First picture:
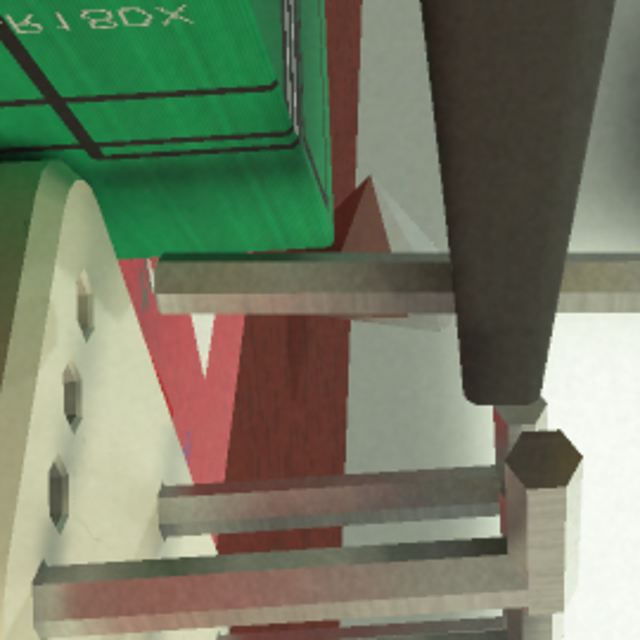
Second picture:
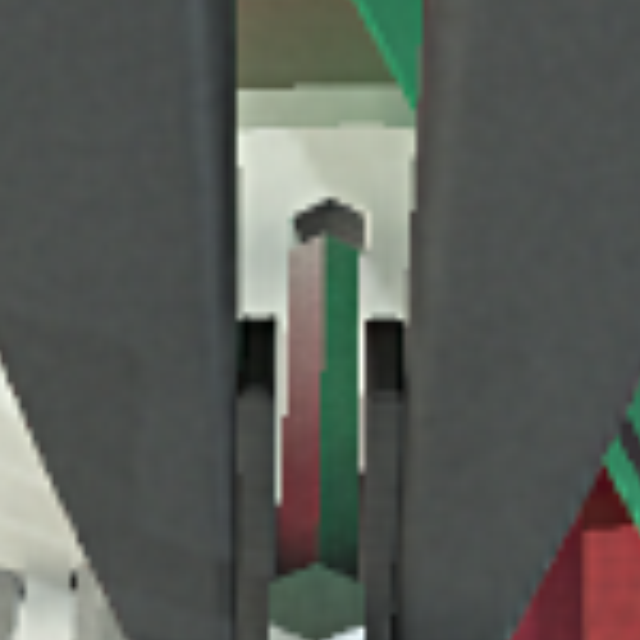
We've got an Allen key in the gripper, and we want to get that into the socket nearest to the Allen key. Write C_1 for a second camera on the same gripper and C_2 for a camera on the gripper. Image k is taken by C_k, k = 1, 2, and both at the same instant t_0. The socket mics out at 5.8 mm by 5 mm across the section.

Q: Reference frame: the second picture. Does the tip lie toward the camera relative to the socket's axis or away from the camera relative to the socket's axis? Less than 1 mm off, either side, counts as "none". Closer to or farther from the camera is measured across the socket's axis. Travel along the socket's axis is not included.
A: Toward
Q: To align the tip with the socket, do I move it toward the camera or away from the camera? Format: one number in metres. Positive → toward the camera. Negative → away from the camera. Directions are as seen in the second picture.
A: -0.003
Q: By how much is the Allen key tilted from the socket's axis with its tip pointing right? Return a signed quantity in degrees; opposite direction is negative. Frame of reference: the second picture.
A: 2.7
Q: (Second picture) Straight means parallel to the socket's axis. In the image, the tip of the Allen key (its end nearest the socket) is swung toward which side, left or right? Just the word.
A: right
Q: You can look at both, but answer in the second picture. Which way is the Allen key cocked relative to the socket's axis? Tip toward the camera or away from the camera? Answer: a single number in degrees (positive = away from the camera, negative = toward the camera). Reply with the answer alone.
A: -2.0
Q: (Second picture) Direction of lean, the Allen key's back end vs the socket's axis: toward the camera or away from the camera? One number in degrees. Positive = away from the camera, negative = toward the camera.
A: 2.0
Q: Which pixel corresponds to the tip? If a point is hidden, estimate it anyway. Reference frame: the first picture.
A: [159, 283]
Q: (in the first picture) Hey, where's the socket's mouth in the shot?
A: [85, 305]
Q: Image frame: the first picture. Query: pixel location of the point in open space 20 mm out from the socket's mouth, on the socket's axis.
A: [308, 292]
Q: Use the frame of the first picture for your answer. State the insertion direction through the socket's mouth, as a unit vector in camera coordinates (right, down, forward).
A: [-1.00, 0.06, -0.02]
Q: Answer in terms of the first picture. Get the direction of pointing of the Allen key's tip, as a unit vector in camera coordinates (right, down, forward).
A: [-1.00, 0.00, -0.02]
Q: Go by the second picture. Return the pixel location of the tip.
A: [323, 261]
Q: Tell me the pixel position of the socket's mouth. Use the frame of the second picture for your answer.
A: [330, 234]
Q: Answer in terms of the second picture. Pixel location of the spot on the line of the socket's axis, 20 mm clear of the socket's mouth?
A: [340, 418]
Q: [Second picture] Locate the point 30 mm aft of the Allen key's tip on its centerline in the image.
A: [317, 584]
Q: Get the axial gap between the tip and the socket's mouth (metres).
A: 0.007 m
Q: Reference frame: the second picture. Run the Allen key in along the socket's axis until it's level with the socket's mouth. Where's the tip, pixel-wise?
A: [320, 198]
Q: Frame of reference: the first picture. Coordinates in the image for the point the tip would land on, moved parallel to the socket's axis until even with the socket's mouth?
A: [76, 288]
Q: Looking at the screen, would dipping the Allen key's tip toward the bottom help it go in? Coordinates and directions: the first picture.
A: Yes
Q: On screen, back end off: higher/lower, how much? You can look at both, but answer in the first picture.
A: Lower, 3.4°
